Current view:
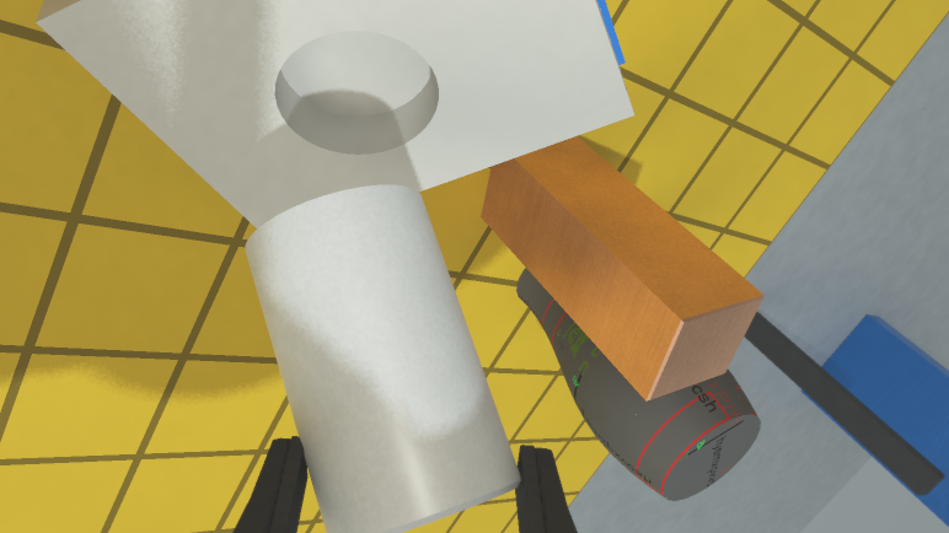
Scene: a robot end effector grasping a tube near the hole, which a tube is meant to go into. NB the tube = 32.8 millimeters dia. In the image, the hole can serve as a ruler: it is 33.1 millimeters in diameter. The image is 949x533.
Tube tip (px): (336, 226)
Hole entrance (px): (358, 97)
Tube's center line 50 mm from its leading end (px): (424, 501)
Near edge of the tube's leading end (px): (344, 190)
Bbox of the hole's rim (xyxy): [275, 31, 438, 154]
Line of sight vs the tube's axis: 71°
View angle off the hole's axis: 42°
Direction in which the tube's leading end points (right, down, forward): [-0.33, -0.91, 0.25]
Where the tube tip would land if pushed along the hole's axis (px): (336, 102)

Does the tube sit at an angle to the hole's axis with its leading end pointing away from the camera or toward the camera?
Toward

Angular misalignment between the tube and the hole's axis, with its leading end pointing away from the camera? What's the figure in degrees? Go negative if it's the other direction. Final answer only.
-19

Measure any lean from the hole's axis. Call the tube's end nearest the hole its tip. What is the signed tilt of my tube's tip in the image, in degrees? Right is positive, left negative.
-16°

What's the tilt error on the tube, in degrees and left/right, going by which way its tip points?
16° left

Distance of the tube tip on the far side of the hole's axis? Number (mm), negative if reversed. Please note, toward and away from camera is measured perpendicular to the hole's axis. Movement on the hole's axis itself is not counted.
1.4

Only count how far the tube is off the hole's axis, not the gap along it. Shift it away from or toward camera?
Toward
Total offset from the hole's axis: 4.5 mm
